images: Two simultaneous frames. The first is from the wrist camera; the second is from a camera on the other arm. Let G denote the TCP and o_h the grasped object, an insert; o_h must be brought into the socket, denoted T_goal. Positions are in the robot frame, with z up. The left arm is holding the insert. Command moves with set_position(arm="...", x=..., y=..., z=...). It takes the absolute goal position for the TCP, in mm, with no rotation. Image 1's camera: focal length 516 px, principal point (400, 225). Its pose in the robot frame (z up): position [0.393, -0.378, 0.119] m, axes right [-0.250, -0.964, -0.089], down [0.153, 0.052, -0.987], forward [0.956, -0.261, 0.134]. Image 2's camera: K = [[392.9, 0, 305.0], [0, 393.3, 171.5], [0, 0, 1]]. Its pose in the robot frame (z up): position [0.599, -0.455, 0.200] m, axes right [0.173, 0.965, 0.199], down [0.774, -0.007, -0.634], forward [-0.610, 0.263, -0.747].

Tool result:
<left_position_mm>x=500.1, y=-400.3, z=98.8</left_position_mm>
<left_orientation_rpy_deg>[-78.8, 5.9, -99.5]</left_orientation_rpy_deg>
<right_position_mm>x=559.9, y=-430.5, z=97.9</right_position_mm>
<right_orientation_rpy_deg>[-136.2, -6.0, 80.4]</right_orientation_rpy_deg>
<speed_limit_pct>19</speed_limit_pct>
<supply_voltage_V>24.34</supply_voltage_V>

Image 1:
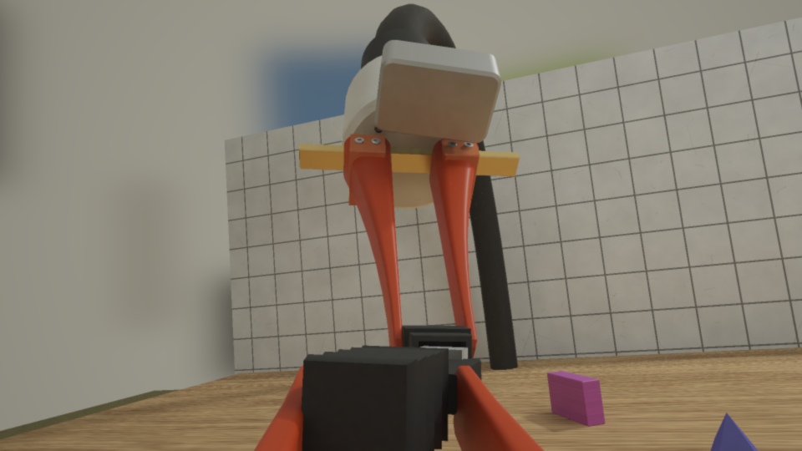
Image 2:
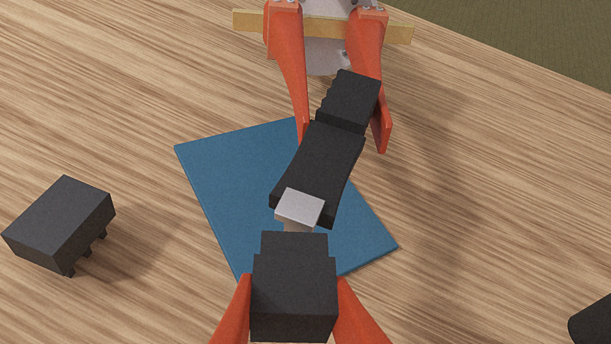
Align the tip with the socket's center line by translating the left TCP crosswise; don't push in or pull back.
set_position(arm="left", x=500.1, y=-400.2, z=99.0)
